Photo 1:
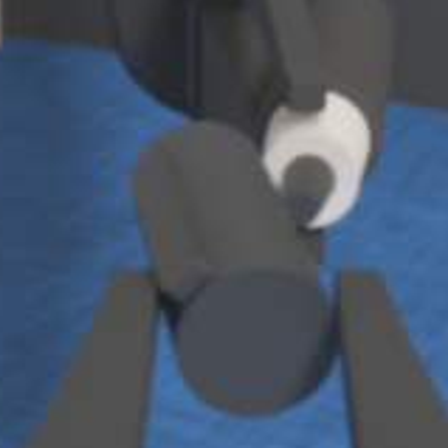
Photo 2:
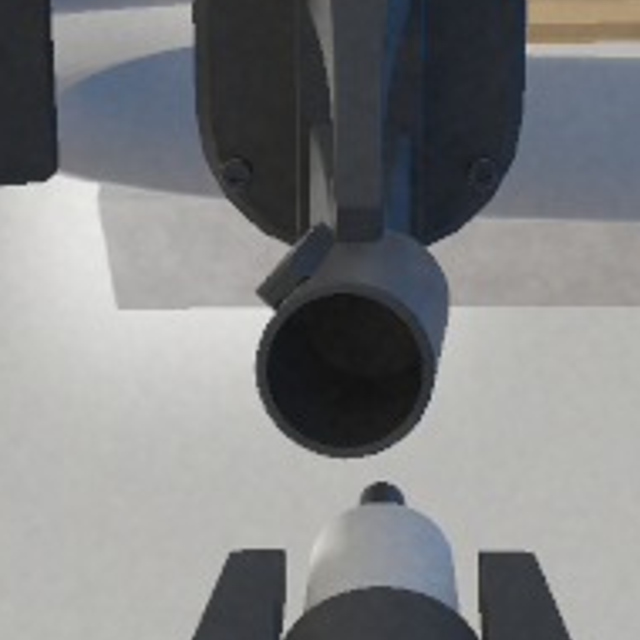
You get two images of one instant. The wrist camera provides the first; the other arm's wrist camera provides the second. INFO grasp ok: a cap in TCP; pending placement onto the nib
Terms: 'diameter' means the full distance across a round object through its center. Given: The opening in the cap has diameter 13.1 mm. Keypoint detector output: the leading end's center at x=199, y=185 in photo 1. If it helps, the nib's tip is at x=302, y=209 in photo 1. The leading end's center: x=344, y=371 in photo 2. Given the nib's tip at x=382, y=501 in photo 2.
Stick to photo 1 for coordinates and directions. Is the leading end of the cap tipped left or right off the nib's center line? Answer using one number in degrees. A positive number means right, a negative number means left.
-16
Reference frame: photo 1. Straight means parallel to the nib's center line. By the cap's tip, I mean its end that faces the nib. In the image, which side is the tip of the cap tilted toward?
Left
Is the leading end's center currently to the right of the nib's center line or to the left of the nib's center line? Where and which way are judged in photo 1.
Left
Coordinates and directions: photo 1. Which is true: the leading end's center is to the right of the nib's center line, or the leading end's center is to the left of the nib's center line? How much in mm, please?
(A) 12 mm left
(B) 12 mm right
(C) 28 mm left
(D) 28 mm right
A
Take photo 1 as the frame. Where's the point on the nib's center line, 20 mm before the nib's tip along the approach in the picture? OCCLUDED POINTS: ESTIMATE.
x=286, y=276
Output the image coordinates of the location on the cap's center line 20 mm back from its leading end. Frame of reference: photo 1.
x=227, y=261
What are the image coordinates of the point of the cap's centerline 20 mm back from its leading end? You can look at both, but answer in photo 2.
x=362, y=332
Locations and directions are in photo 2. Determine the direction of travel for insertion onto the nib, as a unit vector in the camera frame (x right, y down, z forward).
[-0.02, 0.44, -0.90]
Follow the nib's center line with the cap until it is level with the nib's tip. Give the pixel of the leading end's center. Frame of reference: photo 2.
x=344, y=382
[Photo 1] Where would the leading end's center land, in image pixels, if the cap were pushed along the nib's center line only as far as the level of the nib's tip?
x=201, y=178
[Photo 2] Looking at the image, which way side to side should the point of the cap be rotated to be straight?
Right
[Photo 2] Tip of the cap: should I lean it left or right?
Right.
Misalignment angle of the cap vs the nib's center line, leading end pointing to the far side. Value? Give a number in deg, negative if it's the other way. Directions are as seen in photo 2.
-16
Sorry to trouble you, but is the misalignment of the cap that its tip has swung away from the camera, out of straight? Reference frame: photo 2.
No
